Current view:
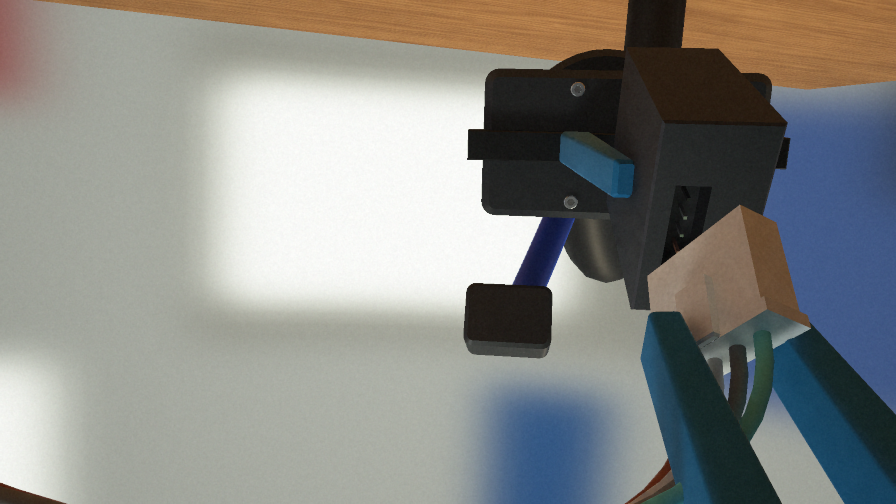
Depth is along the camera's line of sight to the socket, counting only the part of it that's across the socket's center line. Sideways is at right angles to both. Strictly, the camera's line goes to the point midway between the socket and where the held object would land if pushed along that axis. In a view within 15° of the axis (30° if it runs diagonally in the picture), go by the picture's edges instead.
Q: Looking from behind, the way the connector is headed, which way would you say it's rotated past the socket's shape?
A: Clockwise.

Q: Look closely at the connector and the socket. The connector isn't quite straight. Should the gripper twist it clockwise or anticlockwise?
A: anticlockwise

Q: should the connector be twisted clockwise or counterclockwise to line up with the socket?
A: counterclockwise

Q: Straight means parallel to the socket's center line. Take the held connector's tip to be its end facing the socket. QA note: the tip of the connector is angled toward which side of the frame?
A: Right

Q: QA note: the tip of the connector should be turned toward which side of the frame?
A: Left

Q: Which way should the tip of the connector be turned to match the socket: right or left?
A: Left

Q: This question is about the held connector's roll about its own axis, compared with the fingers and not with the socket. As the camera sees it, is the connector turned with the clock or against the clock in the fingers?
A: with

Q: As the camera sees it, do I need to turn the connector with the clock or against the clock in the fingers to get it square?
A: against

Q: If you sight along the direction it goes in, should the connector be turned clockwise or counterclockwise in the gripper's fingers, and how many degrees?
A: Counterclockwise, 26 degrees

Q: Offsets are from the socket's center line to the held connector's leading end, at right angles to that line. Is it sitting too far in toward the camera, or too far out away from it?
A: Too far in toward the camera

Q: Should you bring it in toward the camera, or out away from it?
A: Out away from it

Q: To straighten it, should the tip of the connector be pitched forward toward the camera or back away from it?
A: The tip should be pitched back away from the camera.
